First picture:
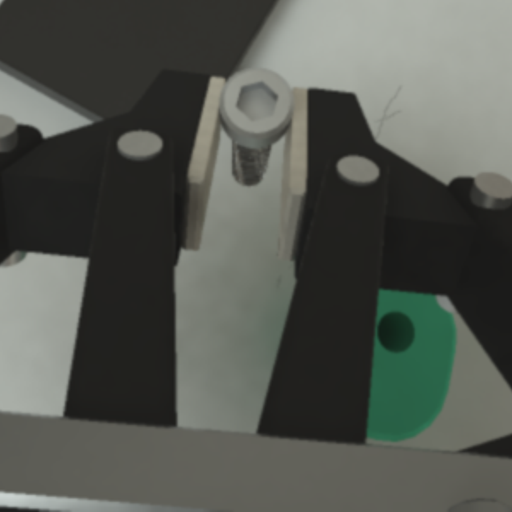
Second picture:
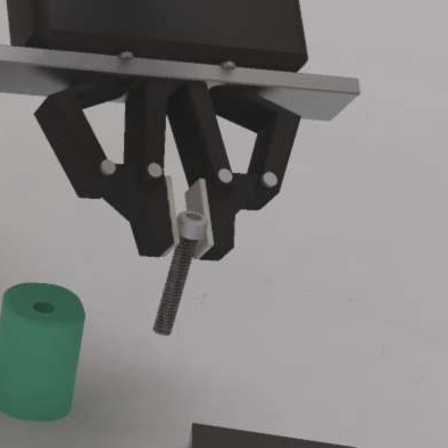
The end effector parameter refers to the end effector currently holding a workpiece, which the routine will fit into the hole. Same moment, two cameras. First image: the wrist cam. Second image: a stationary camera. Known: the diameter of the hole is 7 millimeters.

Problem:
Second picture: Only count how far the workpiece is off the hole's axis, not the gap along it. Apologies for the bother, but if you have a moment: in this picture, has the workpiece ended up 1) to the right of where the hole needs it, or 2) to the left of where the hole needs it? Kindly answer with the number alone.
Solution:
1
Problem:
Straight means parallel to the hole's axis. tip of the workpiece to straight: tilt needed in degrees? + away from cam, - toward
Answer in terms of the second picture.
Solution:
+2°
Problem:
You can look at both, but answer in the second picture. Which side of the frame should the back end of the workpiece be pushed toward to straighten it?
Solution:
Left
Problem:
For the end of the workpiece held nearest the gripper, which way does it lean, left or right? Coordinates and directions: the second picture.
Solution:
right
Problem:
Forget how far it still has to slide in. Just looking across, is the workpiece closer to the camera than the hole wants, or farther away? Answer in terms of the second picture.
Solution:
closer
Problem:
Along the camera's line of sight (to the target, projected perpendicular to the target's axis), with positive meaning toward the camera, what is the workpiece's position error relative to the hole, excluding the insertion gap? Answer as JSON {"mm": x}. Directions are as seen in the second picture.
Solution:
{"mm": 10}
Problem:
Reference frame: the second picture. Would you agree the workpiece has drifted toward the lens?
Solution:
Yes
